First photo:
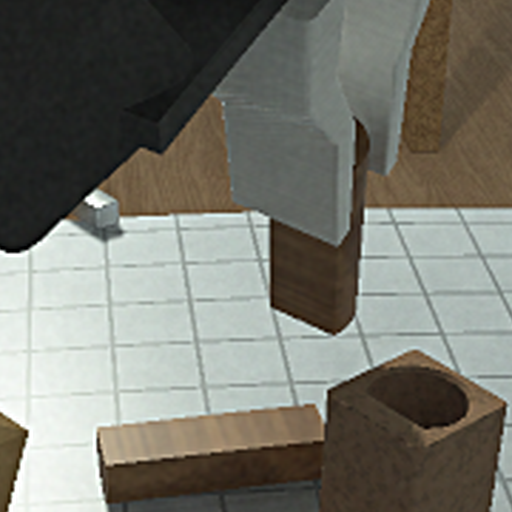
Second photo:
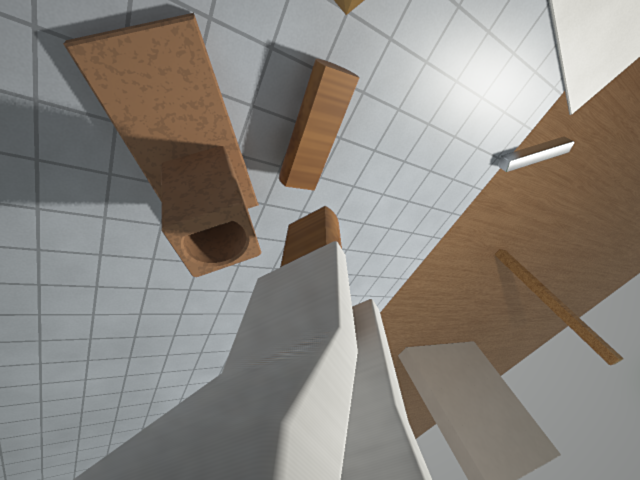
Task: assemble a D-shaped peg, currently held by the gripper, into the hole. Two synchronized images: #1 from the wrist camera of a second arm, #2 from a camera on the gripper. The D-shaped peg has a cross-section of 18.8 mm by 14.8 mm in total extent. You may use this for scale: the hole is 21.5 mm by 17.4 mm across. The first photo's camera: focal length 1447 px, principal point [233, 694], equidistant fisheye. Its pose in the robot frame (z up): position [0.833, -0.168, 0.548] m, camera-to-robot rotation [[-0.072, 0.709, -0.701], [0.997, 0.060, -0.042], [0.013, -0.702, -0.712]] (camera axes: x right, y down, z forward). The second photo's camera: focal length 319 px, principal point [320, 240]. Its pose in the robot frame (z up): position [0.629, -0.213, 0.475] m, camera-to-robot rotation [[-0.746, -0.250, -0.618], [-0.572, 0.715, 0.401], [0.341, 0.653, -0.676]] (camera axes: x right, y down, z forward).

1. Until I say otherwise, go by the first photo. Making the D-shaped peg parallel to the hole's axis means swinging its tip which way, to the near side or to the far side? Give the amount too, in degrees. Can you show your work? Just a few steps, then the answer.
If it were straight, the D-shaped peg would be seen about 60° from end-on
It's seen about 35° from end-on
Its tail end leans 60 - 35 = 25° to the near side, so its tip points to the far side
Answer: 25° to the near side
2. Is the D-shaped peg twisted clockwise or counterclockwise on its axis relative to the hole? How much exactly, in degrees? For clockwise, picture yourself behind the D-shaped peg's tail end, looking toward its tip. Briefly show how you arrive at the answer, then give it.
Across its tip, its midline runs from [275, 286] to [351, 321]
Matched to the hole, that would run from [284, 277] to [342, 330]
So it's rolled about 19° counterclockwise
Answer: 19° counterclockwise
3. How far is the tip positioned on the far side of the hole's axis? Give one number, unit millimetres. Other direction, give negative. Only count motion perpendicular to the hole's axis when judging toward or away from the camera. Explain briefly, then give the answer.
The first photo: tip at [313, 303], hole at [417, 396]
The second photo: tip at [313, 226], hole at [216, 243]
Let g be the gap along the axis, d the offset away from the first photo's camera, and s the offset to the right in the first photo
s ≈ -23.2 mm
In the first photo it looks 17.5 mm out along the axis: 0.84 g + 0.55 d + 0.03 s = 17.5
In the second photo it looks 34.8 mm across the axis (right is positive): 0.82 d - 0.57 s = 34.8
Solving: g = 4.4 mm, d = 26.3 mm
Answer: 26.3
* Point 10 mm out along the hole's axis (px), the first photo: [422, 354]
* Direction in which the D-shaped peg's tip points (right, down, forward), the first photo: [0.03, 0.34, 0.94]
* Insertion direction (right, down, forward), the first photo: [-0.01, 0.70, 0.71]
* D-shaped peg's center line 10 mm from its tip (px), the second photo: [313, 239]
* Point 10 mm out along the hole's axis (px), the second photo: [220, 263]
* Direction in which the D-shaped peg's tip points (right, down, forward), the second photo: [0.00, -0.48, 0.88]
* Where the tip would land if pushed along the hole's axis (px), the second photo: [309, 219]
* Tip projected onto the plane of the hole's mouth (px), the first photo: [312, 321]
